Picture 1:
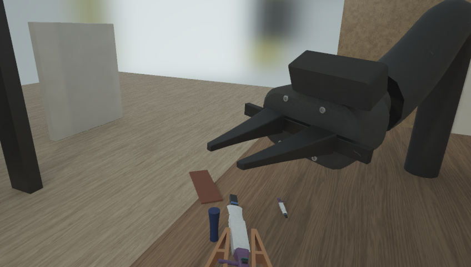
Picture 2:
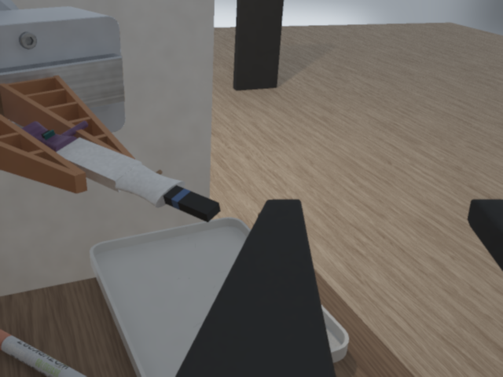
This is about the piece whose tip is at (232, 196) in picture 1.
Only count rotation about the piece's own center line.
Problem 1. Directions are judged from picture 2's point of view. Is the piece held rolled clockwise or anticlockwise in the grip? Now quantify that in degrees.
anticlockwise, 15°
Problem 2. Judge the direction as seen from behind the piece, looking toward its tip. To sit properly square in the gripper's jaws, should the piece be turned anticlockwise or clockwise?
anticlockwise
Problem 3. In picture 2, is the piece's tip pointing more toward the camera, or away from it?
toward
